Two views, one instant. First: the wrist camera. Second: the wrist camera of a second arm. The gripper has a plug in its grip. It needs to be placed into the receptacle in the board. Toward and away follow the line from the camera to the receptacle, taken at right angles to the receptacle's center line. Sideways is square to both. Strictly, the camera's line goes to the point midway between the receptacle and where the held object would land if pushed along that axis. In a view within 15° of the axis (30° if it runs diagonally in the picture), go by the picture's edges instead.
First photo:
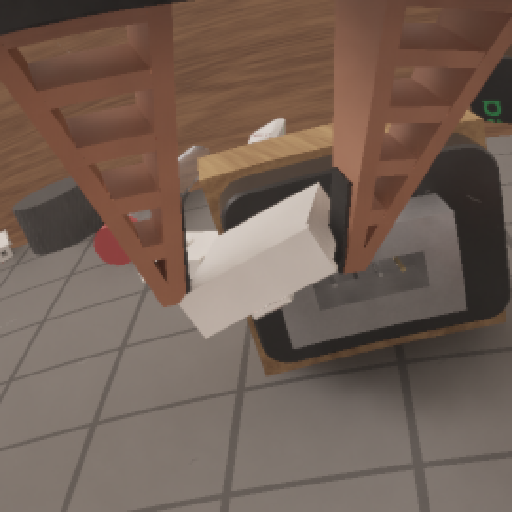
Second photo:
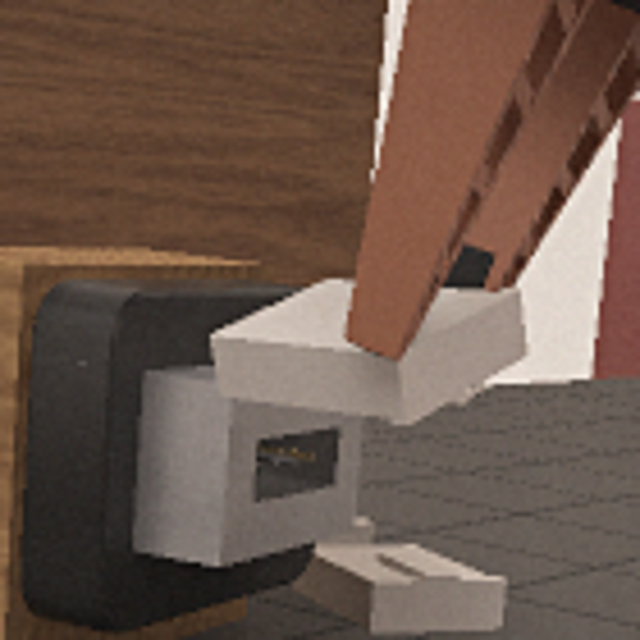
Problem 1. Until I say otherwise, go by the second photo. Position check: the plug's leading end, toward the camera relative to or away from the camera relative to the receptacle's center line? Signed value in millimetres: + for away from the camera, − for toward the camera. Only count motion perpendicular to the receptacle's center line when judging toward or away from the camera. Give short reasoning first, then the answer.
The second photo: leading end at (274, 336), receptacle at (298, 463)
The first photo: leading end at (276, 225), receptacle at (371, 280)
Let g be the gap along the axis, d the offset away from the second photo's camera, and s the offset downward in the second photo
s ≈ -13.6 mm
In the second photo it looks -4.7 mm out along the axis: 0.89 g + 0.46 d + 0.02 s = -4.7
In the first photo it looks -8.9 mm across the axis (right is positive): 0.93 d - 0.38 s = -8.9
Solving: g = 2.8 mm, d = -15.1 mm
Answer: -15.1

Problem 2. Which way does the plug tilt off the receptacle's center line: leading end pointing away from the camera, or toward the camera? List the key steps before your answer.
If it were straight, the plug would be seen about 62° from end-on
It's seen about 49° from end-on
Its tail end leans 62 - 49 = 13° toward the camera, so its leading end points away from the camera
Answer: Away

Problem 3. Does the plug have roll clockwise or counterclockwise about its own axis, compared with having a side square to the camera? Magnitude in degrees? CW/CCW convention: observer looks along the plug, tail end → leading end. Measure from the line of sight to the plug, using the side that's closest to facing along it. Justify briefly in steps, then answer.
Across its leading end, its midline runs from (268, 306) to (279, 365)
Square to the camera, that would run from (276, 304) to (271, 367)
So it's rolled about 22° counterclockwise
Answer: 22 degrees counterclockwise

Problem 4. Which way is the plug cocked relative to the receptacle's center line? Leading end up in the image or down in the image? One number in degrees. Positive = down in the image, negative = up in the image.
1

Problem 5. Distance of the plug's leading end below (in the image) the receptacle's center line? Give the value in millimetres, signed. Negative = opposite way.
-13.6

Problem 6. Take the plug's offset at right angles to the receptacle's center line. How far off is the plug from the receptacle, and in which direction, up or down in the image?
13.6 mm up

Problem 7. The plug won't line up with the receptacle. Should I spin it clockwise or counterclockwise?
Spin it 18° clockwise.

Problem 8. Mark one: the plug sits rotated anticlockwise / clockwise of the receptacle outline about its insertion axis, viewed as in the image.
anticlockwise

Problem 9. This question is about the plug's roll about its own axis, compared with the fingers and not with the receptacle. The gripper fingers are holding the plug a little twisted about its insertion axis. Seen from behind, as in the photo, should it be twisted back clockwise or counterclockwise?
Clockwise

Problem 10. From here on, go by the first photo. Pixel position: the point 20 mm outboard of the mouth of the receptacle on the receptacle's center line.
(397, 330)

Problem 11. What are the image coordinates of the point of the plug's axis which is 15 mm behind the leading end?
(264, 257)

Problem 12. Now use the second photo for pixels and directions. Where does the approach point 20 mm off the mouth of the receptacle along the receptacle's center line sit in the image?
(455, 490)

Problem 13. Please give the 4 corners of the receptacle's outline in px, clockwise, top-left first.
(257, 439), (340, 426), (335, 485), (252, 503)

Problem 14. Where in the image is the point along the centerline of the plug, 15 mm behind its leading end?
(383, 347)

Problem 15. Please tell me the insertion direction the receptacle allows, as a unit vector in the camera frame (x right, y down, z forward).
[-0.92, -0.18, 0.35]

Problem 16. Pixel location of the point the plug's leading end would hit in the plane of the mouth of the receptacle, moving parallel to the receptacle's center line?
(251, 332)

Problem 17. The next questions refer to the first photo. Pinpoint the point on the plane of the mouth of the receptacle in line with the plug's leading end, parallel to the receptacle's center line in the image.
(275, 220)

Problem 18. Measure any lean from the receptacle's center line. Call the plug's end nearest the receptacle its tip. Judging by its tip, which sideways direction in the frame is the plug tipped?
Right

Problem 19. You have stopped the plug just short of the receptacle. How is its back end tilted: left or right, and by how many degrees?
Left, 12°

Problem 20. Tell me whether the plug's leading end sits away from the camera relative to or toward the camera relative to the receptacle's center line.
Toward

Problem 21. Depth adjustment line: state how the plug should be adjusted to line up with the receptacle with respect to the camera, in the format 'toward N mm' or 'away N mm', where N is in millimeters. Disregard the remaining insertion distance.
away 17.5 mm
